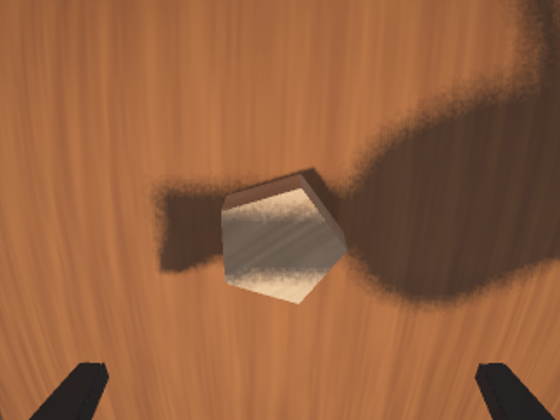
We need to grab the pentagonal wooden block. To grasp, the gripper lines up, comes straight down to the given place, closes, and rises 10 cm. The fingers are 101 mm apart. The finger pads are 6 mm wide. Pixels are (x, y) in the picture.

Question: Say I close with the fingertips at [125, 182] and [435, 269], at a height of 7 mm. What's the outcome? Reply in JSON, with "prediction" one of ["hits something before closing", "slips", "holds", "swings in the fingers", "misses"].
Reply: {"prediction": "holds"}
